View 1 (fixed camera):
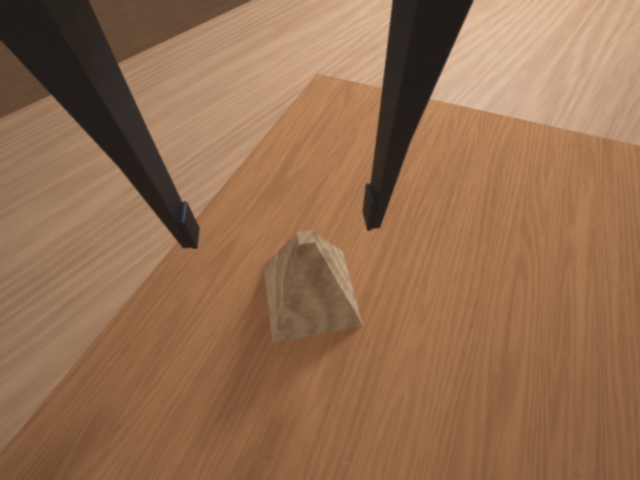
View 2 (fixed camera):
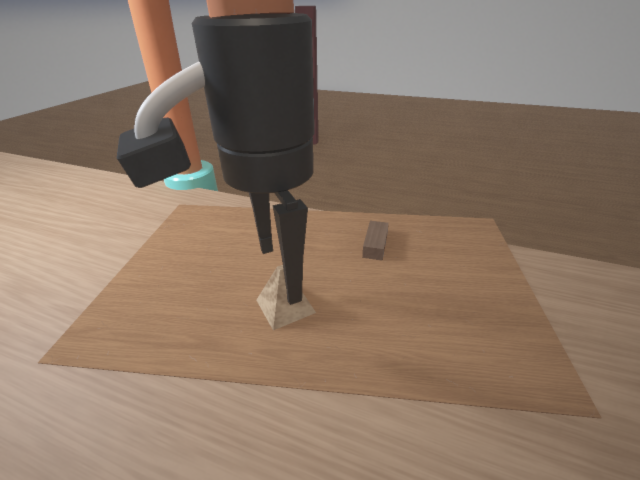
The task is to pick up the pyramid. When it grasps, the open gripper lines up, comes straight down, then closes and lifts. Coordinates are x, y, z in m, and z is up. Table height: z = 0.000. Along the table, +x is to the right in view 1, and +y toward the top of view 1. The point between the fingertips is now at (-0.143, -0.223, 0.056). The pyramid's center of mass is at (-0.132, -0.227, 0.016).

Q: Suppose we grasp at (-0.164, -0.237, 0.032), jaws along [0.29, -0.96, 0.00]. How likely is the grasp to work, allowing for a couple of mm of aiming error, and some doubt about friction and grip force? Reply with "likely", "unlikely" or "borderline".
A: unlikely
